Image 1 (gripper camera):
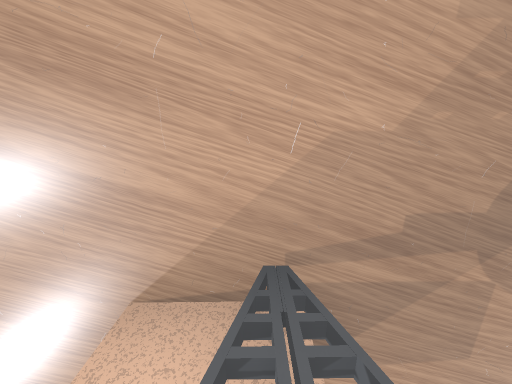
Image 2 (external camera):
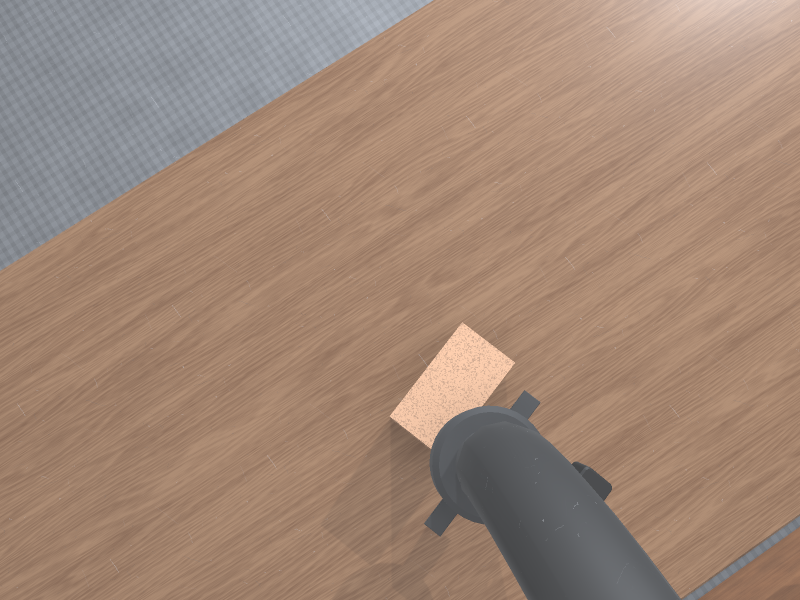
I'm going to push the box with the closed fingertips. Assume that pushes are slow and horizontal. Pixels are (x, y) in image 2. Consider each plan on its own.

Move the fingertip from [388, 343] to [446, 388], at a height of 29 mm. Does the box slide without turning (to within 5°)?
Yes.

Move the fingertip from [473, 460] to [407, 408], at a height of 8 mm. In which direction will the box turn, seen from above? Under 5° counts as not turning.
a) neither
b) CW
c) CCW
b

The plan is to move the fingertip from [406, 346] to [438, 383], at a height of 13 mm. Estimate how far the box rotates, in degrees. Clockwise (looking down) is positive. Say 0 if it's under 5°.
0

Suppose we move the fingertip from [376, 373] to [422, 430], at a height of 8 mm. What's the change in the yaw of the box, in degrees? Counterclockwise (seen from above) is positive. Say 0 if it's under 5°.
23

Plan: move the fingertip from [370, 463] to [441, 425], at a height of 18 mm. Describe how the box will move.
It slides, and turns counterclockwise by about 10° (seen from above).
